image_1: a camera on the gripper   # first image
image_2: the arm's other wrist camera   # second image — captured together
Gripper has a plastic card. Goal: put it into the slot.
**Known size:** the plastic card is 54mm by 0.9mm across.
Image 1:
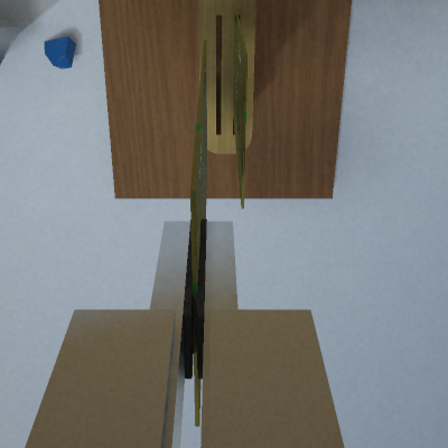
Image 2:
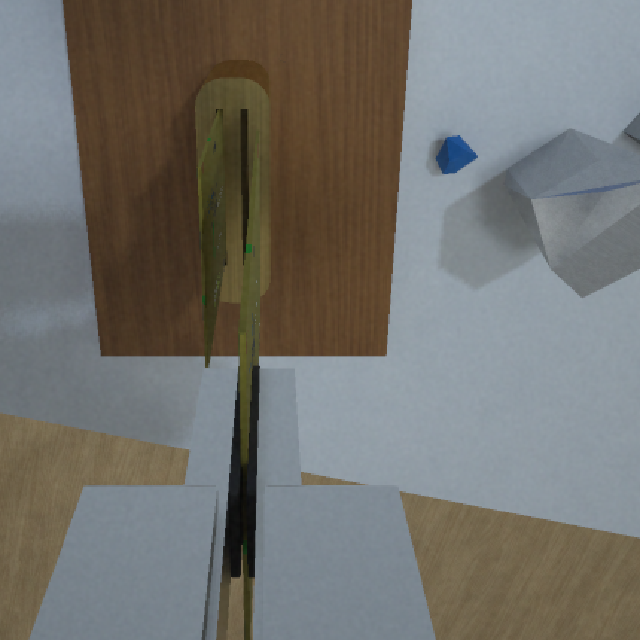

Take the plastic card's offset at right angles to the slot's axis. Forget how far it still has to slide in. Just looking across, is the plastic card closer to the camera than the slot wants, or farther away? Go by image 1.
farther away

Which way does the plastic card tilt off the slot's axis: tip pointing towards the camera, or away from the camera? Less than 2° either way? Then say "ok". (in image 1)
ok

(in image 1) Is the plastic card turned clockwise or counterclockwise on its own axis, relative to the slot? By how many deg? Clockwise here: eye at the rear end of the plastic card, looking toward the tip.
0°
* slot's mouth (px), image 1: [218, 77]
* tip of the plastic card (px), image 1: [205, 109]
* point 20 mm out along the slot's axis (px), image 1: [219, 96]
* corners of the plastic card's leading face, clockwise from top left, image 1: [203, 43], [206, 43], [207, 169], [204, 169]
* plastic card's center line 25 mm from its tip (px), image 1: [204, 144]
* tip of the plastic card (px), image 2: [258, 222]
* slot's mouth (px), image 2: [244, 190]
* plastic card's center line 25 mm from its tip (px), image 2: [256, 268]
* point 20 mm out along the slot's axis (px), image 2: [241, 217]
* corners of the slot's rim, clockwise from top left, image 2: [240, 108], [247, 108], [249, 265], [242, 265]
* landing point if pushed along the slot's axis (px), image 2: [260, 185]
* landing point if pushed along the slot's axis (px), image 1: [207, 81]
